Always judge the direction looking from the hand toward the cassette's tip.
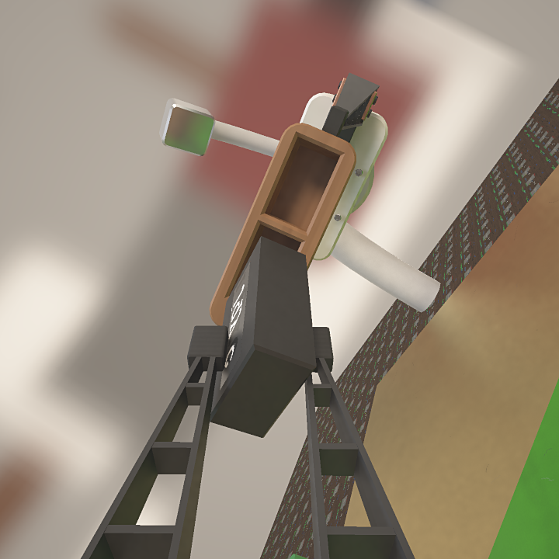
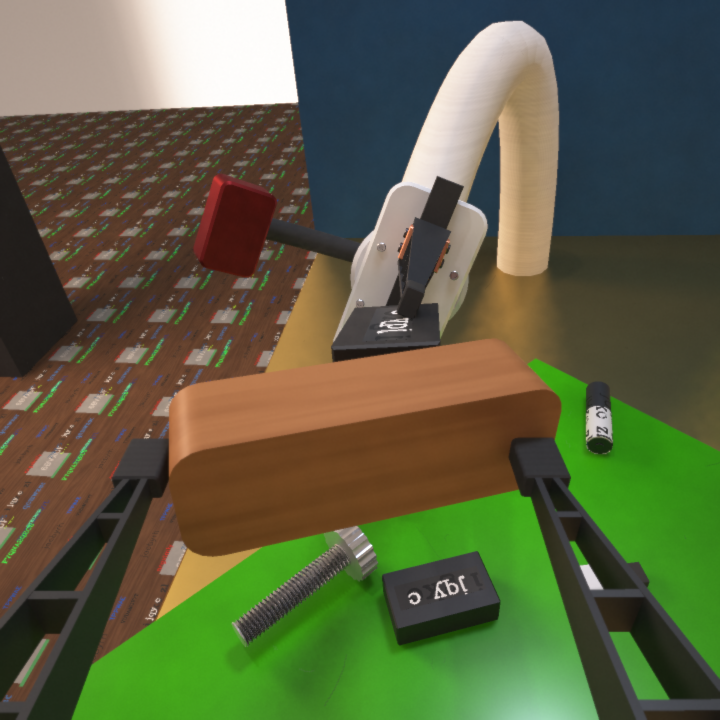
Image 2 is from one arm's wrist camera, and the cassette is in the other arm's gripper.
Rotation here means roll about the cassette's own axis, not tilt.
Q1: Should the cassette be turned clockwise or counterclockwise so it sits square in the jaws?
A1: Counterclockwise

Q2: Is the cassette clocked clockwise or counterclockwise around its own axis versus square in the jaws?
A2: Clockwise

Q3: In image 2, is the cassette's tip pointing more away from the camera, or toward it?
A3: Toward

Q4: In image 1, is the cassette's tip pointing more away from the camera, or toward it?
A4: Away
